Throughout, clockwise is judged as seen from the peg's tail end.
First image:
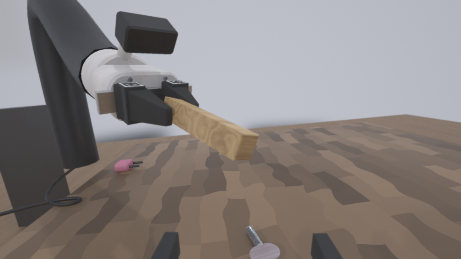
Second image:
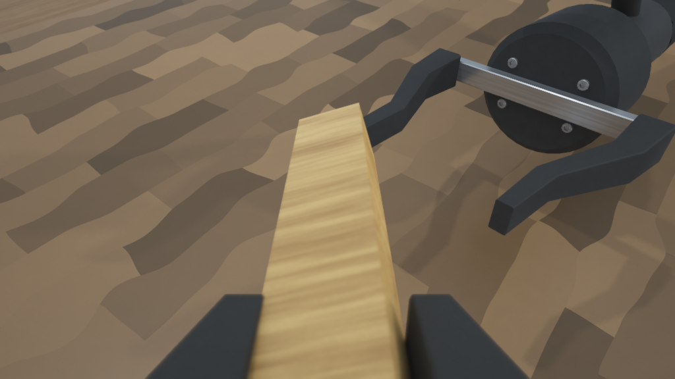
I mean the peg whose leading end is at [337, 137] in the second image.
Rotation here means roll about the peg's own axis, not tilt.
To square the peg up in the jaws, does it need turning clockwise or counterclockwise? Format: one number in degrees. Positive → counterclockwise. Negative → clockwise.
-17
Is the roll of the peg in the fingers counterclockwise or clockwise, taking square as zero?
Counterclockwise
